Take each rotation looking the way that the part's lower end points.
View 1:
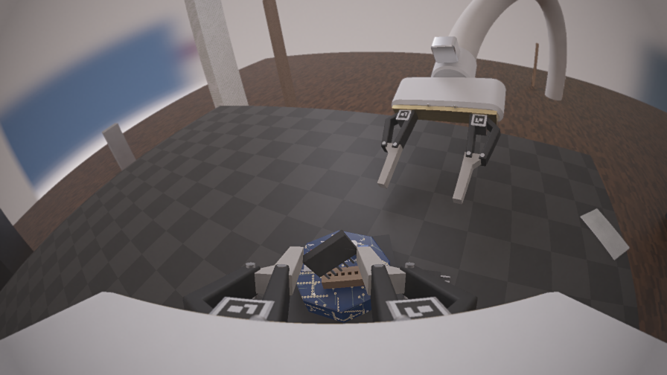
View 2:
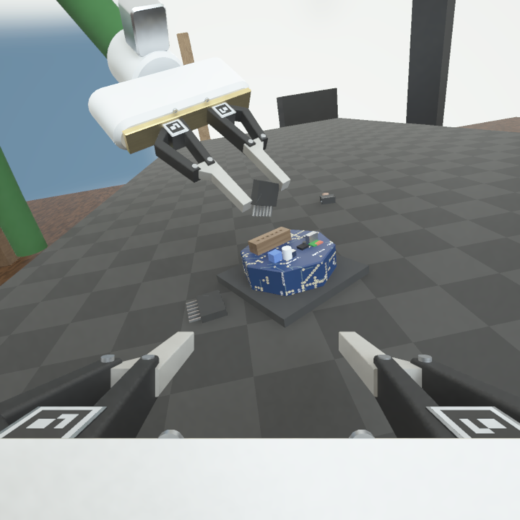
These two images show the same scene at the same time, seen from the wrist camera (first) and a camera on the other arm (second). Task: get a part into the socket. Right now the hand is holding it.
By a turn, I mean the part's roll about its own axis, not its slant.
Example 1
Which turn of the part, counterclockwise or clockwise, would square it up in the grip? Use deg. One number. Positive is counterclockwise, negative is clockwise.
-19
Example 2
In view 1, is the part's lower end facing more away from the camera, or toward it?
away
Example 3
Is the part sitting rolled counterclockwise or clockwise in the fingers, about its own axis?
counterclockwise
